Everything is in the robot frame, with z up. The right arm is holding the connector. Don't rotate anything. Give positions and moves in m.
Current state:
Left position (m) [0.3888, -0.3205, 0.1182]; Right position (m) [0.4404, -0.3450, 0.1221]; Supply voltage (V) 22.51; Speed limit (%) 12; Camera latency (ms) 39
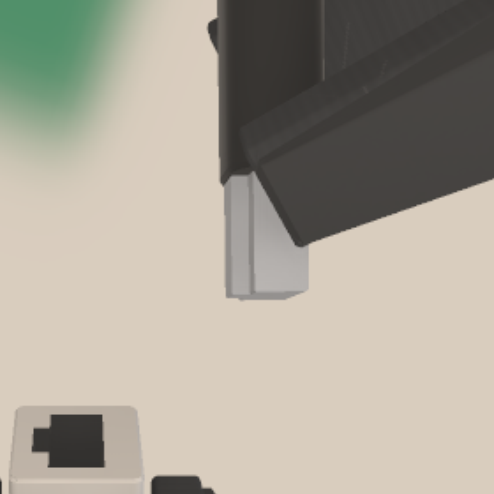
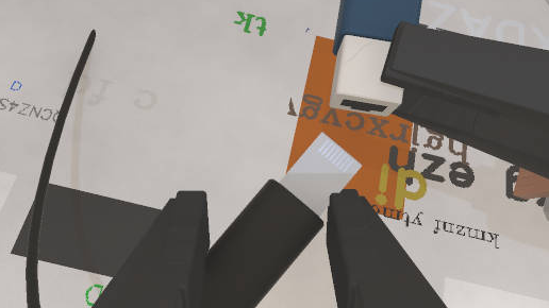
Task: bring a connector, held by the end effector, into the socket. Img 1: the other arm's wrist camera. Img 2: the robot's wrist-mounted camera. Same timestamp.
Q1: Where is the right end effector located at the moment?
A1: [0.4404, -0.3450, 0.1221]
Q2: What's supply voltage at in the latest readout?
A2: 22.51 V
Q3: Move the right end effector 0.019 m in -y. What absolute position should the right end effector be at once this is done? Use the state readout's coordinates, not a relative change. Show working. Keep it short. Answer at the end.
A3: Now at [0.4404, -0.3450, 0.1221]
Move by [0.0000, -0.0190, 0.0000]
x: 0.4404 + 0.0000 = 0.4404
y: -0.3450 - 0.0190 = -0.3640
z: 0.1221 + 0.0000 = 0.1221
Answer: [0.4404, -0.3640, 0.1221]
